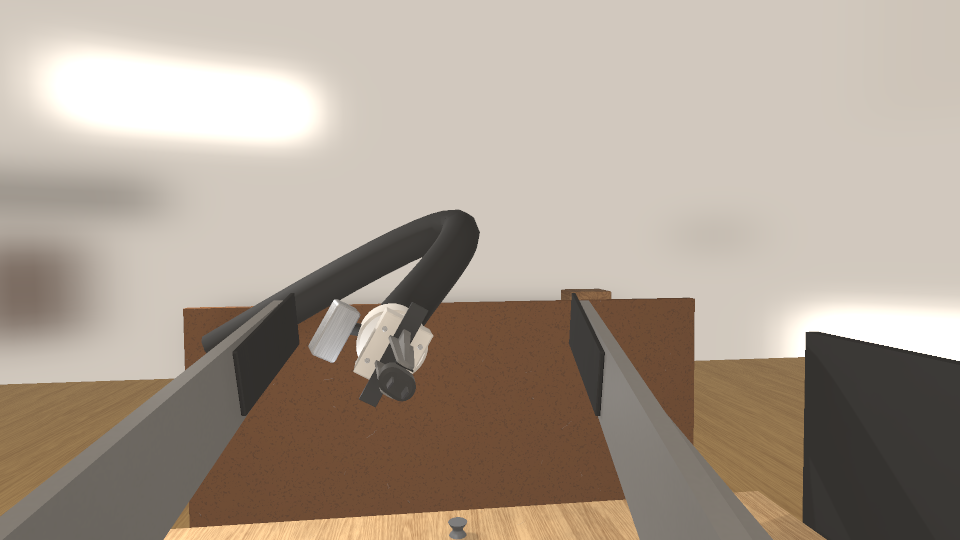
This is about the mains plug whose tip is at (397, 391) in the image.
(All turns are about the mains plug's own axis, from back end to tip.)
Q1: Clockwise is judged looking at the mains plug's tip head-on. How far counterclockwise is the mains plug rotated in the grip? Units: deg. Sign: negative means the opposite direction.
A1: -7
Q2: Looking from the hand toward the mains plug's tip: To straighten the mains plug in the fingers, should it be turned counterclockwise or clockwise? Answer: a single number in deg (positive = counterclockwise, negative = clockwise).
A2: -7
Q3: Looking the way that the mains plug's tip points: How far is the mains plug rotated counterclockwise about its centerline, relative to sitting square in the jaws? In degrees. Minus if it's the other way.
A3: 7
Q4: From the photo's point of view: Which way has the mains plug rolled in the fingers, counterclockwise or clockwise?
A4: Clockwise
